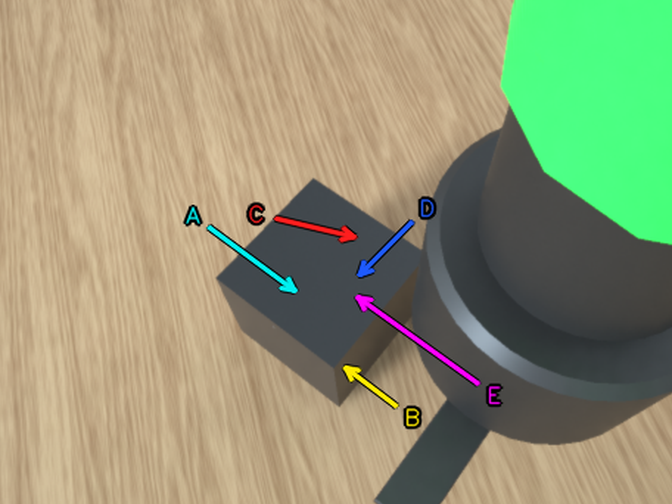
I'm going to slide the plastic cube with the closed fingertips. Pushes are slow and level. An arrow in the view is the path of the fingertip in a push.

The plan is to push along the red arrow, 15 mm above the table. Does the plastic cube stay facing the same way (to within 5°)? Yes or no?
No

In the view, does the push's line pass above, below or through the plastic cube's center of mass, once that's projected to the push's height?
Above it

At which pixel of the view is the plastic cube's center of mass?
(326, 295)
